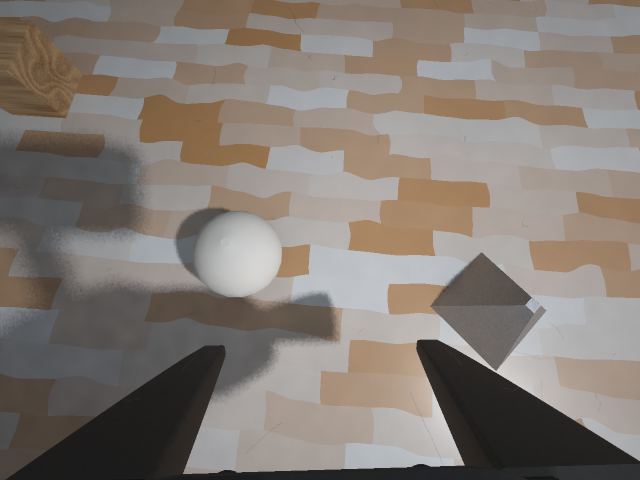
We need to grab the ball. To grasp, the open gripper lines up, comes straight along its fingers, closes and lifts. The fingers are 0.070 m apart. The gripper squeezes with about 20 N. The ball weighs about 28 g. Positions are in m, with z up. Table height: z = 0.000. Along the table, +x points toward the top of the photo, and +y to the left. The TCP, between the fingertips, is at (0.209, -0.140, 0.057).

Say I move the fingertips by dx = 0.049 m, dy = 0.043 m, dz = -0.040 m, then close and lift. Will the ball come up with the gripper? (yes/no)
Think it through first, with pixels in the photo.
Open fingertips: (178, 247) and (306, 243)
Their height above the table: 0.017 m
Way in: clear.
The fingers overlap it by 0.030 m from their tips.
Width at the pads: 0.044 m
Once gripped, the pads press on it head-on.
Weight: about 28 g
Center of mass: (239, 253)
The pads can hold that.
Answer: yes

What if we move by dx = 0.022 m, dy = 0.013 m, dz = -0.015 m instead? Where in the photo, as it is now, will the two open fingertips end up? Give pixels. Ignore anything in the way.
(211, 293) and (371, 288)

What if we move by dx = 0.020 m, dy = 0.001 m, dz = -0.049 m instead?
(256, 302) and (383, 299)

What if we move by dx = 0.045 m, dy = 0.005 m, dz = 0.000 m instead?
(222, 232) and (393, 227)

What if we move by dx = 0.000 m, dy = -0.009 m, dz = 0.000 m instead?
(249, 350) and (440, 344)
